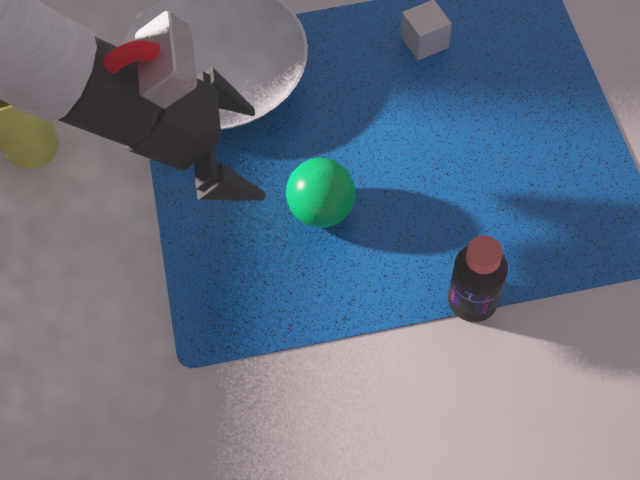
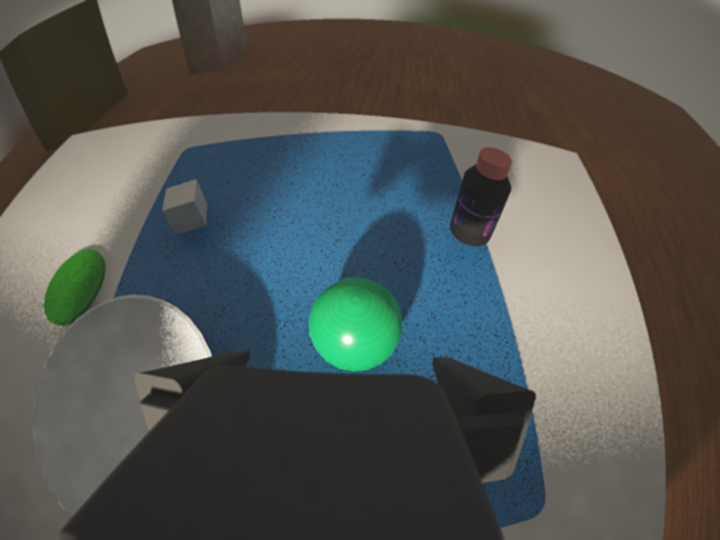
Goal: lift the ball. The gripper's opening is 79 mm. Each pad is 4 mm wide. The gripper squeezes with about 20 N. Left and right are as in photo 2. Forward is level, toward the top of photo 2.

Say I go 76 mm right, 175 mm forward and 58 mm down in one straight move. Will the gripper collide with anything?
Yes
